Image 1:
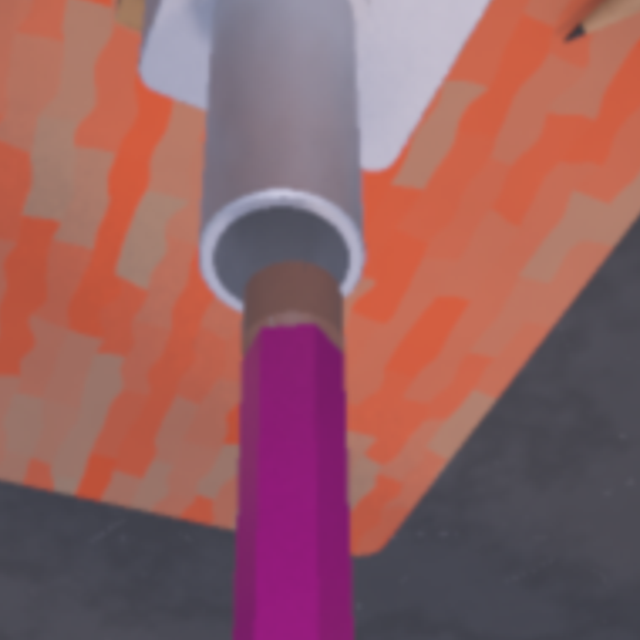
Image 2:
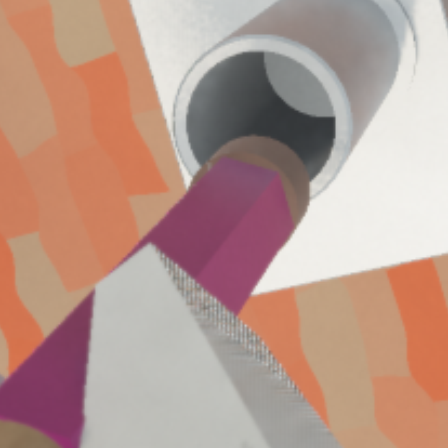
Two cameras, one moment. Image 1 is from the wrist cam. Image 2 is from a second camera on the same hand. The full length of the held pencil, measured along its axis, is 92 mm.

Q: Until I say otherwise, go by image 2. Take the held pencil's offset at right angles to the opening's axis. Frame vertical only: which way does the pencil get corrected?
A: Toward the top
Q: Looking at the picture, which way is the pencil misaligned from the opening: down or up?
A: Down
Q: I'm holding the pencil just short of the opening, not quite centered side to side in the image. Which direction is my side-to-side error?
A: Rightward.
